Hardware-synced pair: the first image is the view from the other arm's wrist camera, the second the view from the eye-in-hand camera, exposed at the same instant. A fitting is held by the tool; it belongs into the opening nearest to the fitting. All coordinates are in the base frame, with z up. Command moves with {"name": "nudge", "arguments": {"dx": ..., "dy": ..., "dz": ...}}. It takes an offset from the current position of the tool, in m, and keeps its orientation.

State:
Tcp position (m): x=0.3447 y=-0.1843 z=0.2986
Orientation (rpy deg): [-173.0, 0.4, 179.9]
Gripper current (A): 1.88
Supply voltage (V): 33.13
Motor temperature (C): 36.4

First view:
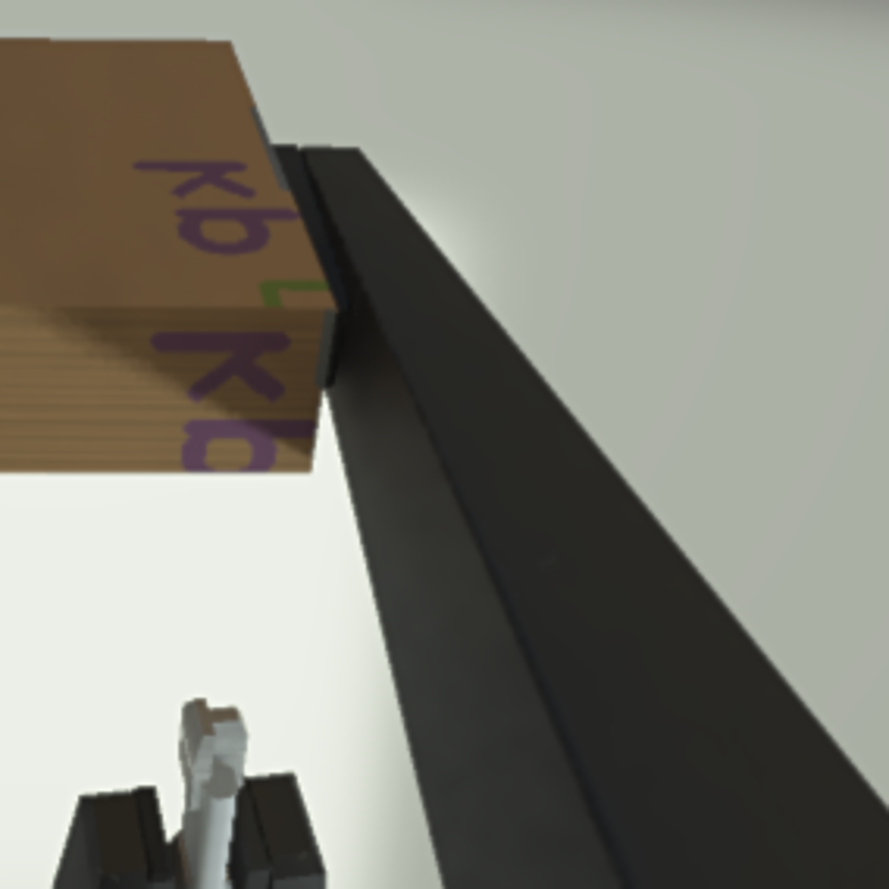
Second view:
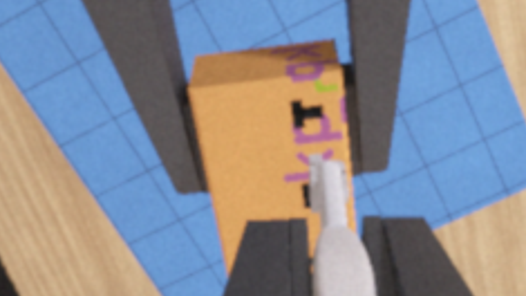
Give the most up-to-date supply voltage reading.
33.13 V
